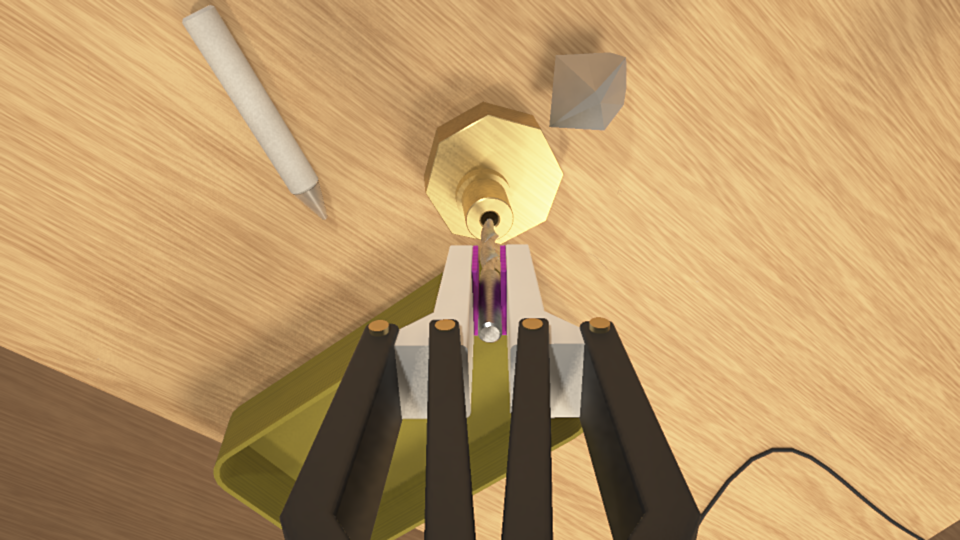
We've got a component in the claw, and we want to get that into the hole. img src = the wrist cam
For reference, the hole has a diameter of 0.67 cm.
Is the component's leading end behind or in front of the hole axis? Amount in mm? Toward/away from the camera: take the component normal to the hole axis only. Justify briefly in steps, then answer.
Leading end at (489, 226), hole at (489, 220)
Gap along the axis ≈ 5.4 mm
Pushed straight in, it lands at (488, 219)
Its miss has a component of 0.6 px toward the viewer
Scale that way ≈ 2.45 px/mm
Offset = 0.6 / 2.45 = 0.2 mm
So: 0.2 mm in front
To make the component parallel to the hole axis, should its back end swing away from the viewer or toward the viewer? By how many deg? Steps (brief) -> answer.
If it were straight, the component would be seen about 28° from end-on
It's seen about 24° from end-on
Its back end leans 28 - 24 = 4° toward the viewer, so its leading end points away from the viewer
So: 4° away
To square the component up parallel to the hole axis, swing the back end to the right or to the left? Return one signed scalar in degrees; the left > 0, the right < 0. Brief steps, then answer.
Leading end at (489, 226)
50 mm back along its center line: (489, 298)
If it were straight, that would be at (510, 304)
The difference has a component of 18.5 px to the left
At about 3.47 px/mm, that's 18.5 / 3.47 = 5.3 mm
Its back end leans asin(5.3 / 50) = 6° that way, so its leading end points to the right
So: -6
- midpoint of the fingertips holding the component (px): (489, 276)
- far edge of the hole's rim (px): (491, 227)
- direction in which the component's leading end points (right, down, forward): [0.01, -0.47, 0.88]
